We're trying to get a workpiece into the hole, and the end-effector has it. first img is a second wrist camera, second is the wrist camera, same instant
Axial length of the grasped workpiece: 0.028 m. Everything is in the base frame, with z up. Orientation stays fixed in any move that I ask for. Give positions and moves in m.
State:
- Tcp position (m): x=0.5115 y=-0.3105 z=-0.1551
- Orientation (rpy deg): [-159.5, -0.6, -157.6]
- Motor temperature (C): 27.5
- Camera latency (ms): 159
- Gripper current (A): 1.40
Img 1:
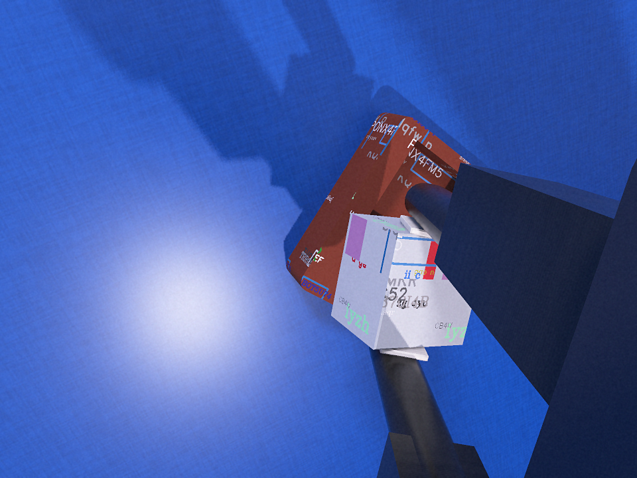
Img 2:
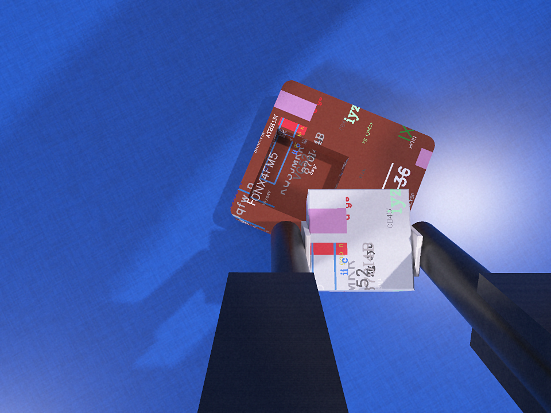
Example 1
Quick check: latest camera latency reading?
159 ms

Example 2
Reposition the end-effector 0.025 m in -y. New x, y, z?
x=0.5115 y=-0.3355 z=-0.1551
